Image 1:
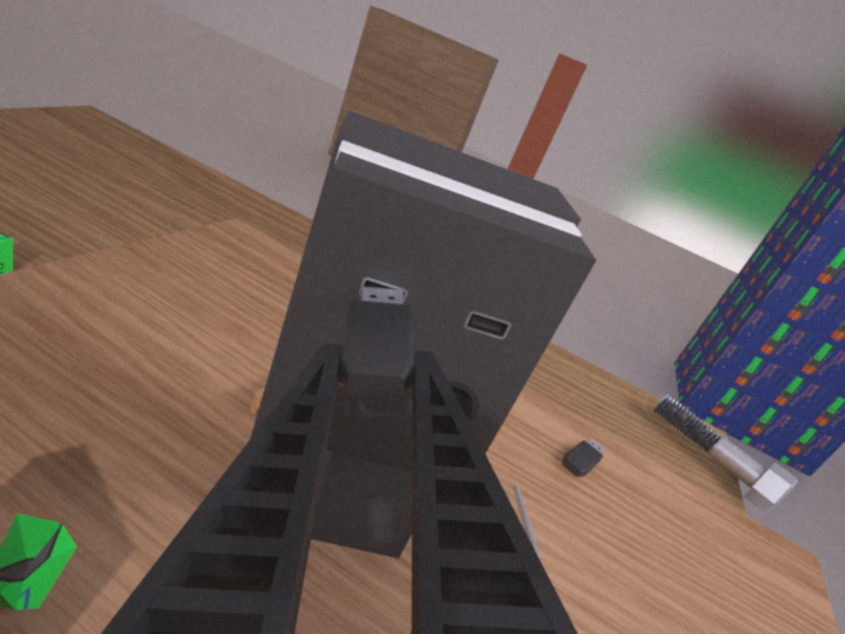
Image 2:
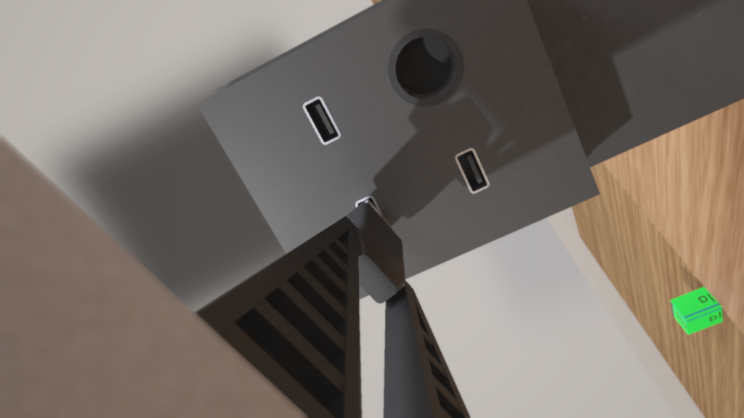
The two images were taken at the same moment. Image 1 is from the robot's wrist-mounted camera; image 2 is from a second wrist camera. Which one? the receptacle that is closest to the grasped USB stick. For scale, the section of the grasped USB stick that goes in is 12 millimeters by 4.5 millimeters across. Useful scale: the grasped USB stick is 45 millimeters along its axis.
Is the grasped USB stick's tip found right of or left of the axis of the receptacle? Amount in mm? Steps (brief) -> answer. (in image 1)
Tip at (382, 294), receptacle at (383, 292)
Gap along the axis ≈ 0.2 mm
Pushed straight in, it lands at (382, 294)
Its miss has a component of 0.8 px left
Scale that way ≈ 3.32 px/mm
Offset = 0.8 / 3.32 = 0.2 mm
=> Left, 0.2 mm
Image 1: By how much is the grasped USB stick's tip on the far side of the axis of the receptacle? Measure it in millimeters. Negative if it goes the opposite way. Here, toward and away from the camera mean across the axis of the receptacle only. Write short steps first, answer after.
Image 1: tip at (382, 294), receptacle at (383, 292)
Image 2: tip at (374, 216), receptacle at (372, 217)
Let g be the gap along the axis, d the offset away from image 1's camera, and s the offset to the right in image 1
s ≈ -0.2 mm
In image 1 it looks 0.7 mm out along the axis: 0.47 g + 0.88 d = 0.7
In image 2 it looks -0.2 mm out along the axis: 0.34 g - 0.65 d - 0.68 s = -0.2
Solving: g = 0.3 mm, d = 0.7 mm
=> 0.7
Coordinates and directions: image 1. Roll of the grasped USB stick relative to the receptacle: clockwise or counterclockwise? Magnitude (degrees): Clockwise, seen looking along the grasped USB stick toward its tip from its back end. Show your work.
Across its tip, its midline runs from (362, 292) to (402, 296)
Matched to the receptacle, that would run from (363, 288) to (401, 300)
So it's rolled about 14° counterclockwise
=> Counterclockwise, 14°
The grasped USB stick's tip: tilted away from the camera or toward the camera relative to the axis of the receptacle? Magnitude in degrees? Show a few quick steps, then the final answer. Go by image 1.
If it were straight, the grasped USB stick would be seen about 28° from end-on
It's seen about 28° from end-on
Its back end leans 28 - 28 = 0°
=> 0°
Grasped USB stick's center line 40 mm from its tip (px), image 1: (376, 373)
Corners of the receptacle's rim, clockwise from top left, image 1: (365, 279), (405, 291), (400, 305), (360, 293)
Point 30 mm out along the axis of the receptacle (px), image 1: (378, 347)
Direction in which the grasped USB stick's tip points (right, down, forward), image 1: [-0.02, -0.50, 0.86]
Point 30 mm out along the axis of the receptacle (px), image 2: (370, 255)
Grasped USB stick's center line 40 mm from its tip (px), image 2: (372, 270)
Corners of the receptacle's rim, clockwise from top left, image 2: (356, 203), (371, 197), (388, 230), (374, 236)
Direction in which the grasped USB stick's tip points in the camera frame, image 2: [0.02, -0.32, 0.95]
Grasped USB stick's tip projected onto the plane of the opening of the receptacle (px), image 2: (374, 216)
